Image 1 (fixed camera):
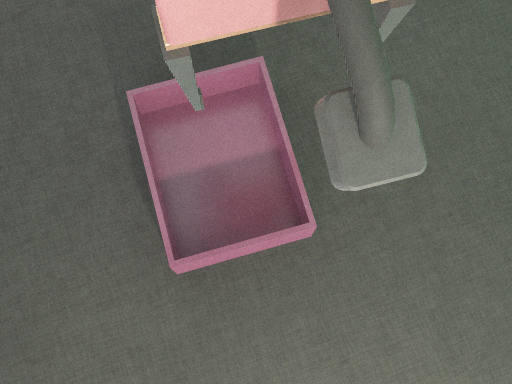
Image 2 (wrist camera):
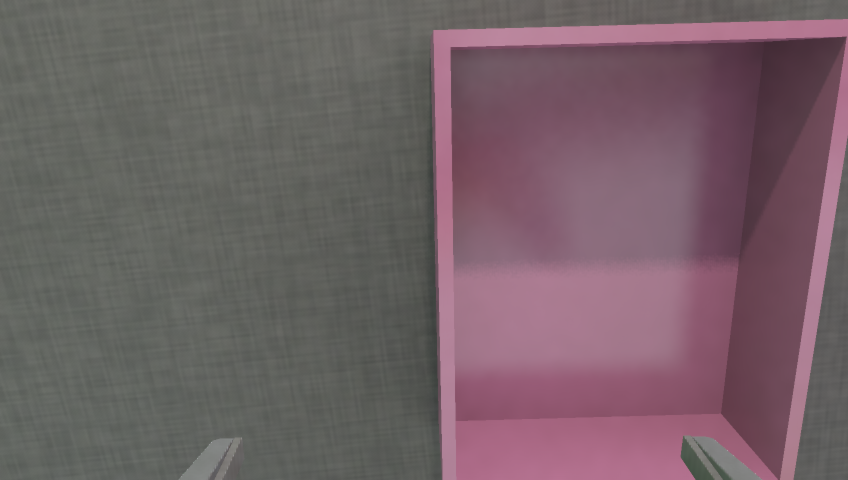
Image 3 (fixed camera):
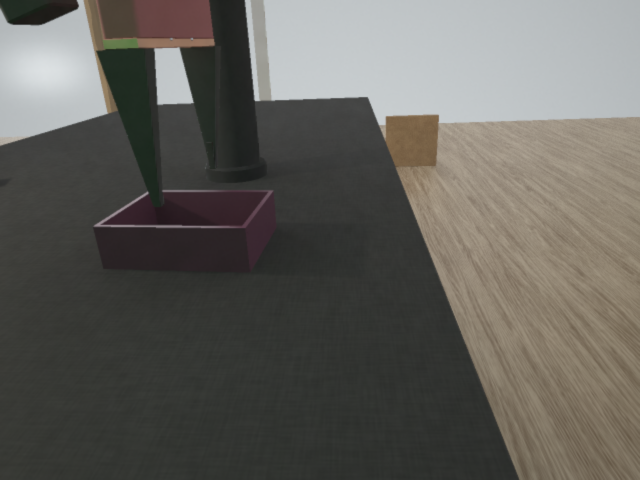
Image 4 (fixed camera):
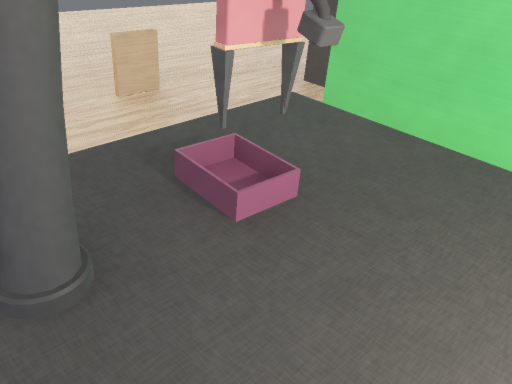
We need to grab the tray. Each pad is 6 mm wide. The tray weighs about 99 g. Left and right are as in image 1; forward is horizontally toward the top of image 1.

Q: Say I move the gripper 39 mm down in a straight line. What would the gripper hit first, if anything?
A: Nothing
